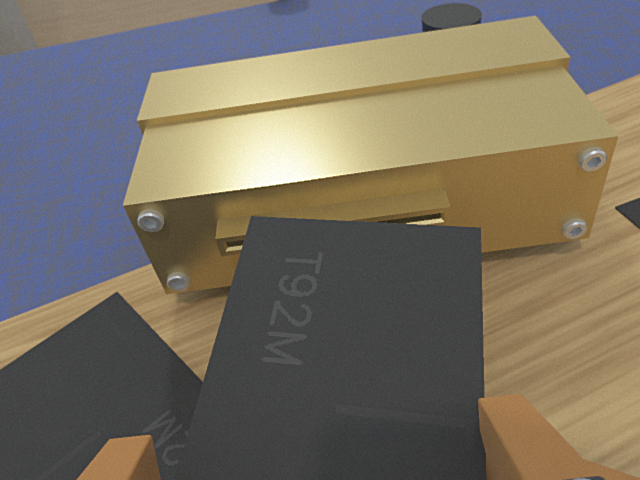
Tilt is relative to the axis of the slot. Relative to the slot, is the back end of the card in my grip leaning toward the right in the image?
No
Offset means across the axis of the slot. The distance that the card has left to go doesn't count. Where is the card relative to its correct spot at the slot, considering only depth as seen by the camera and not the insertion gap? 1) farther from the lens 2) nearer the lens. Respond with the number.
2
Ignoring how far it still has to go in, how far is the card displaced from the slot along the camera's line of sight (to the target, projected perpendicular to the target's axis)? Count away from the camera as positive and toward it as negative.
-8 mm
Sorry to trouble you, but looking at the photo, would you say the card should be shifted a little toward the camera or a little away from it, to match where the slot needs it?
away
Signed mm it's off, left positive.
-7 mm
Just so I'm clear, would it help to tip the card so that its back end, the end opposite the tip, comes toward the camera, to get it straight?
Yes
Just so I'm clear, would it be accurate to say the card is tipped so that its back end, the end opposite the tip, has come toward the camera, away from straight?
No
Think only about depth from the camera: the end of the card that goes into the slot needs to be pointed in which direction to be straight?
Away from the camera
